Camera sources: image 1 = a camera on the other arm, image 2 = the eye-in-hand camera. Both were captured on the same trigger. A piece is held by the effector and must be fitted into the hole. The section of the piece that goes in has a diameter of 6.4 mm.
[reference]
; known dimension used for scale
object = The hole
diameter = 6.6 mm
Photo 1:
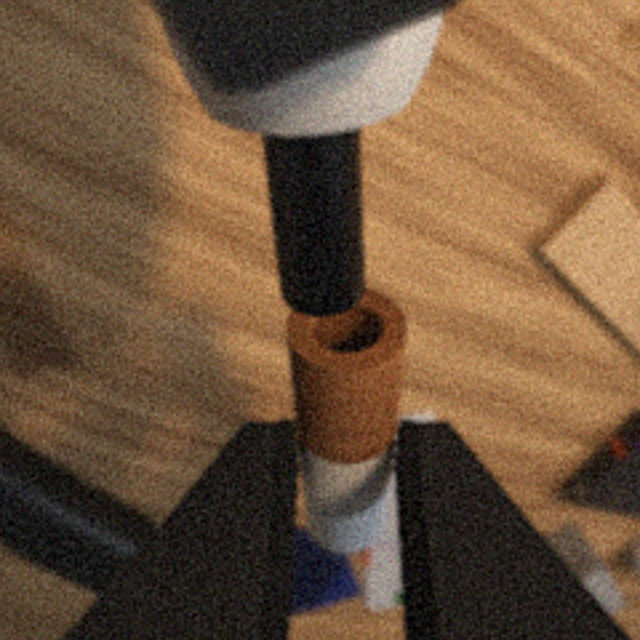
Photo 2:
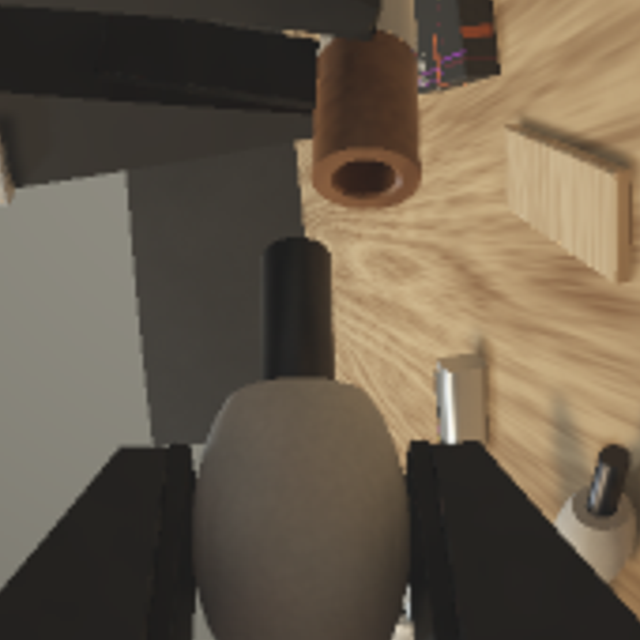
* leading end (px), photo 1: (323, 290)
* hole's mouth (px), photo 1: (346, 325)
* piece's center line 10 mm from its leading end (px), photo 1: (313, 171)
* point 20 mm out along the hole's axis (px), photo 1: (346, 137)
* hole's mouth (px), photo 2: (366, 180)
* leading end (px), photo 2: (296, 253)
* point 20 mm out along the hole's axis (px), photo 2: (361, 359)
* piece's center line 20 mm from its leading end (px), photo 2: (299, 457)
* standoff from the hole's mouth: 10.7 mm
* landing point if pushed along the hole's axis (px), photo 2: (303, 161)
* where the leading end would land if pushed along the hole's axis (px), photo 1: (326, 381)
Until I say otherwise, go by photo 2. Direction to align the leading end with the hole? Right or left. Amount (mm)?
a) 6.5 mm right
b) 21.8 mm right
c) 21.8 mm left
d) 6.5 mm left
a
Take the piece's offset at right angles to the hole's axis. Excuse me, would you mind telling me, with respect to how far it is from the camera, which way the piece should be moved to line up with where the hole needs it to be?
Farther from the camera
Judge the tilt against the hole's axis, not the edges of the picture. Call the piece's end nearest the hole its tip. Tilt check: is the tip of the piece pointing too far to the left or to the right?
left
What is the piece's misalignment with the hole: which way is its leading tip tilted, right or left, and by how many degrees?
Left, 4 degrees
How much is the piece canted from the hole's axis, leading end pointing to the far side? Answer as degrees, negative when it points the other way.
2
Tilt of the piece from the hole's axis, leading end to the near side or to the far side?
far side
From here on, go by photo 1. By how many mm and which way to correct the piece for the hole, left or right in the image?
1.9 mm right
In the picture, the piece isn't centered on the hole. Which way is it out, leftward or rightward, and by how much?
Leftward, 1.9 mm
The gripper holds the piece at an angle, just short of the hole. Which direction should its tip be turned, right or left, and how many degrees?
Left, 2 degrees
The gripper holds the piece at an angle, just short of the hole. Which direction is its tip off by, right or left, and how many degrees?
Right, 2 degrees
